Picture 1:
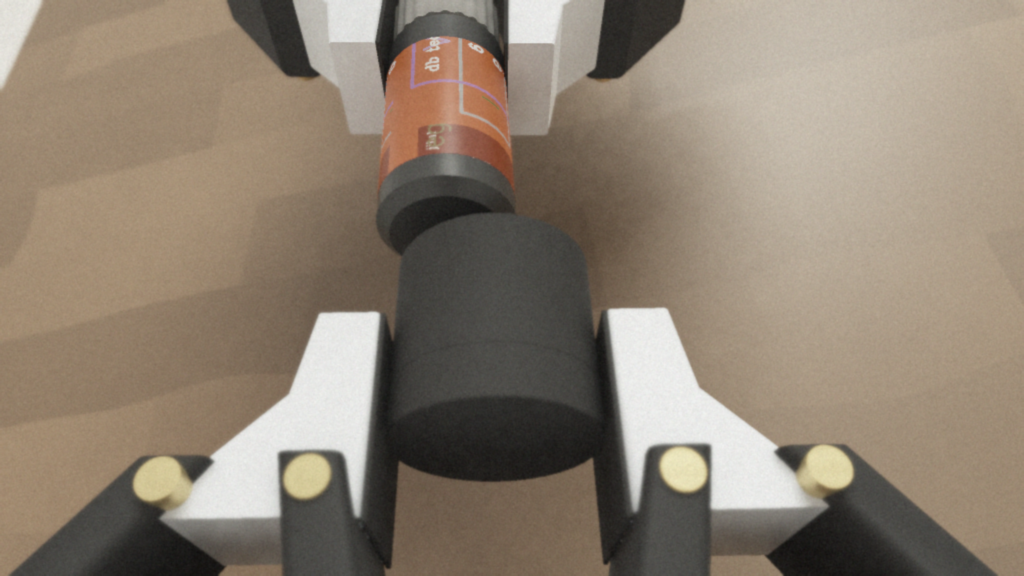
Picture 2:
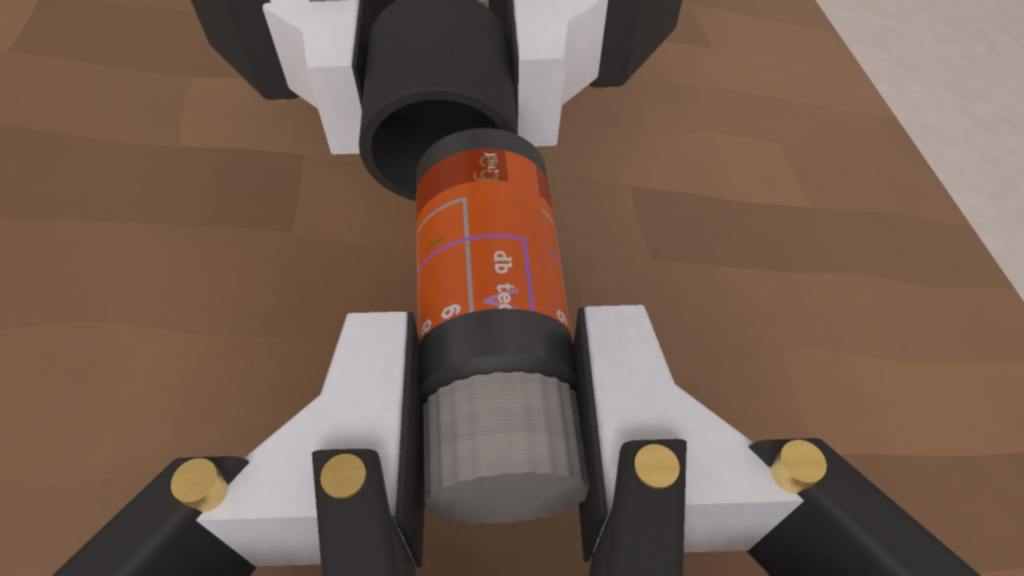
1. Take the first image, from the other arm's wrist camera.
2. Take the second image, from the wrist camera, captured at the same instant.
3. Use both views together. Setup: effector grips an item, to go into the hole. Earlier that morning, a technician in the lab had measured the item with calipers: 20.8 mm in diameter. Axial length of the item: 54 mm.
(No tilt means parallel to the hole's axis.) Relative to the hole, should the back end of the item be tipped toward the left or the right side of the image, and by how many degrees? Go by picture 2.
Toward the left side, 2 degrees
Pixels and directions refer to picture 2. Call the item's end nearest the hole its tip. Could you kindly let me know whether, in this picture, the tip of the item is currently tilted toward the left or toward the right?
The tip is tilted toward the left.
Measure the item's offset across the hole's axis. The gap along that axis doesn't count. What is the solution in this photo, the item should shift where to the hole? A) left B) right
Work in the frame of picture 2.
A
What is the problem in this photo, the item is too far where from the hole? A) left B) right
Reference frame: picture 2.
B
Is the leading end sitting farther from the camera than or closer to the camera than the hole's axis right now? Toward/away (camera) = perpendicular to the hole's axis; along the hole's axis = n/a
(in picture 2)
Closer
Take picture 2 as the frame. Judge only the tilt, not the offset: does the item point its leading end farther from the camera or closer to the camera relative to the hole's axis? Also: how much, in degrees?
Closer, 1 degree
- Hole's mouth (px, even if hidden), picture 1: (493, 272)
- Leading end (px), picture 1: (446, 235)
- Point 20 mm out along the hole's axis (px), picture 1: (492, 172)
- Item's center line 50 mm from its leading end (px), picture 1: (446, 33)
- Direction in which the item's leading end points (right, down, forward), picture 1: [0.05, 0.81, -0.58]
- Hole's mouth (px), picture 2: (439, 152)
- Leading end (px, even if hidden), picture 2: (480, 167)
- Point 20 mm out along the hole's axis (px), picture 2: (439, 246)
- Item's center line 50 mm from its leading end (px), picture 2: (505, 468)
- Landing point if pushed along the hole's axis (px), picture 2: (479, 143)
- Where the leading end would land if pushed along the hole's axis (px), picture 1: (445, 266)
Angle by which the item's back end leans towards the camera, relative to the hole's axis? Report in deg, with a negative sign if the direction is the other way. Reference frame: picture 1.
-1
